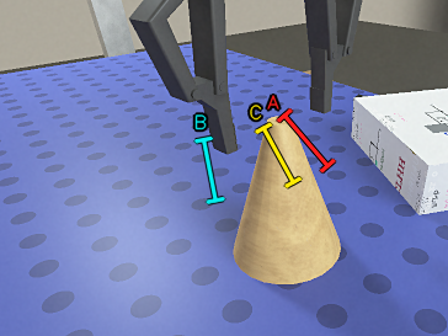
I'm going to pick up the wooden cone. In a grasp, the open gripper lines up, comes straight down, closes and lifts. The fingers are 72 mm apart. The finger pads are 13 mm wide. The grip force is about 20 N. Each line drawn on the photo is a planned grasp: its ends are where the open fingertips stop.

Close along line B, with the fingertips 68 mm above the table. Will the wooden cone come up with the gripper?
No
